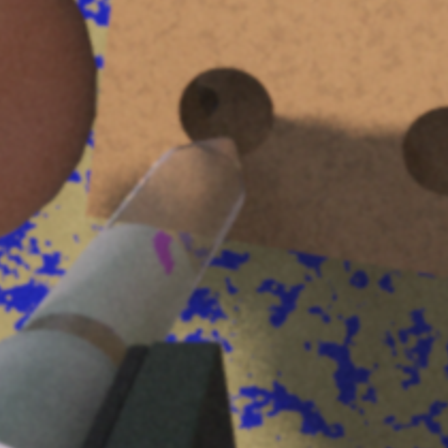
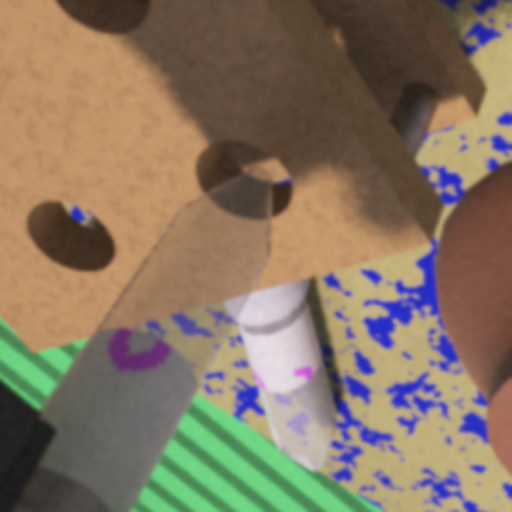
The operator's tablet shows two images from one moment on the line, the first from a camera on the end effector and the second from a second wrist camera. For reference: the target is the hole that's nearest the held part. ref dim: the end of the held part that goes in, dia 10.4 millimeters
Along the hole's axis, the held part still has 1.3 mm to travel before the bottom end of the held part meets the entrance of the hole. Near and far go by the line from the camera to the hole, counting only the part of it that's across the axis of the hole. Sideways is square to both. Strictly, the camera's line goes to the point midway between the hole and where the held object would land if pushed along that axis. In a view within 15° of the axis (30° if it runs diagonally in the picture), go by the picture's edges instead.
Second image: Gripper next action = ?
Move the held part 1.3 mm to the left and 3.5 mm away from the viewer. Then slide it straight in.

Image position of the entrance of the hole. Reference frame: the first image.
[226, 112]

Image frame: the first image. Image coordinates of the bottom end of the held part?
[224, 147]

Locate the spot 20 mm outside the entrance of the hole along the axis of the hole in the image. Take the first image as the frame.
[159, 203]

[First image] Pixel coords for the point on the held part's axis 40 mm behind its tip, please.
[50, 401]

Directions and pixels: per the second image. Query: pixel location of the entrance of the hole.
[243, 181]

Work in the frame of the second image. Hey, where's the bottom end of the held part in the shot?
[261, 175]

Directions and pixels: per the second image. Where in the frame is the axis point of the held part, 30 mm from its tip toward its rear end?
[105, 425]

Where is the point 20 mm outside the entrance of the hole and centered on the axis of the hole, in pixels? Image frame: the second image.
[149, 328]

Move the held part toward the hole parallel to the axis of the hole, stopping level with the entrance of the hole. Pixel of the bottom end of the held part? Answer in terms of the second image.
[265, 168]

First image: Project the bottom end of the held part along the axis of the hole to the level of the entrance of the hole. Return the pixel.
[228, 142]
